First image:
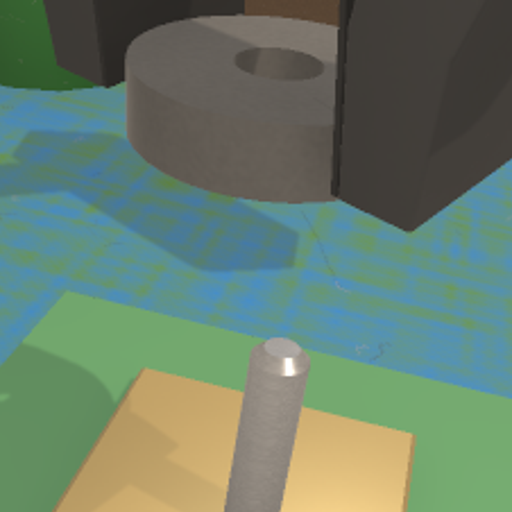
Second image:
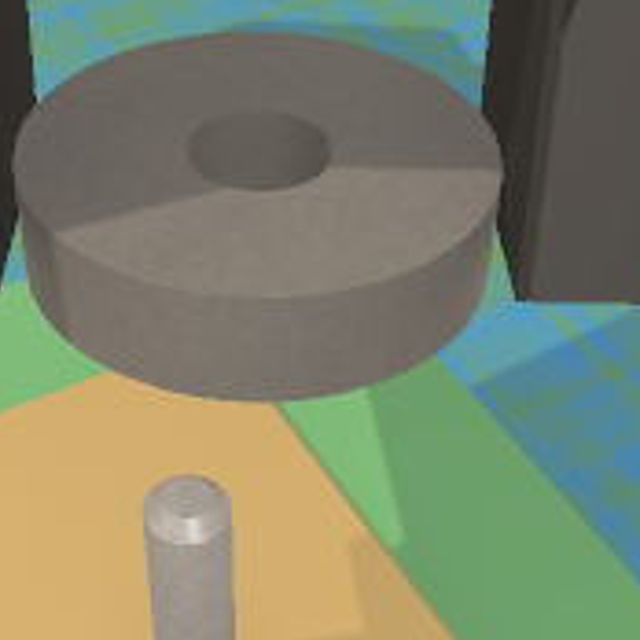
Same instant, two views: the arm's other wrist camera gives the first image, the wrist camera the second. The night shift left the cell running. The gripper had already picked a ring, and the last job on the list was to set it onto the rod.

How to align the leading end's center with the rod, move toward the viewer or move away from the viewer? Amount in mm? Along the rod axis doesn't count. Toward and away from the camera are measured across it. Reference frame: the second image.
0.6 mm toward
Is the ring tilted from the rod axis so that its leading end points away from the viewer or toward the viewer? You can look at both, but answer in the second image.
toward
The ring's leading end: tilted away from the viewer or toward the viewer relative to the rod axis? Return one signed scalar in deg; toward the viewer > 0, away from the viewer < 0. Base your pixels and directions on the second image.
5
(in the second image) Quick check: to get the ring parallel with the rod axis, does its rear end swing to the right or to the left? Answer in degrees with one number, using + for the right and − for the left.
-1
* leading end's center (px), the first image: (272, 135)
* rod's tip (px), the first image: (282, 347)
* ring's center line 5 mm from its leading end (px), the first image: (276, 95)
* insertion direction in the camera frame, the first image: [-0.17, 0.87, 0.47]
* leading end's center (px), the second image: (258, 254)
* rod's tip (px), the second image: (186, 497)
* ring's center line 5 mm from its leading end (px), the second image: (259, 196)
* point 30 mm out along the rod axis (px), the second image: (170, 227)
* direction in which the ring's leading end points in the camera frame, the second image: [-0.03, 0.71, 0.70]
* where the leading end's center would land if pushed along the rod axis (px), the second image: (259, 490)
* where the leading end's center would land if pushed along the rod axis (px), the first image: (242, 328)
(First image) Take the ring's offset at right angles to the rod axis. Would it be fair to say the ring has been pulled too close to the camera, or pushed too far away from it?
pushed
